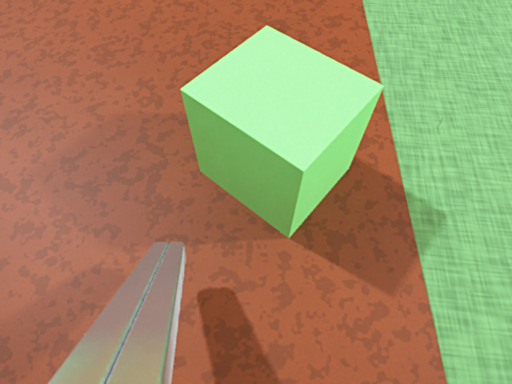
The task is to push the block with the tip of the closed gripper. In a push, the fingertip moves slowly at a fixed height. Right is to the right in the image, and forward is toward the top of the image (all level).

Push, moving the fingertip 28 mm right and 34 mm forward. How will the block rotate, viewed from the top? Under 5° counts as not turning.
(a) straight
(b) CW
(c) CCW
a

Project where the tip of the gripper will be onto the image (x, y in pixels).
(258, 161)

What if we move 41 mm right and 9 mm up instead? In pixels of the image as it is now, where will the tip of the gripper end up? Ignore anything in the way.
(302, 238)
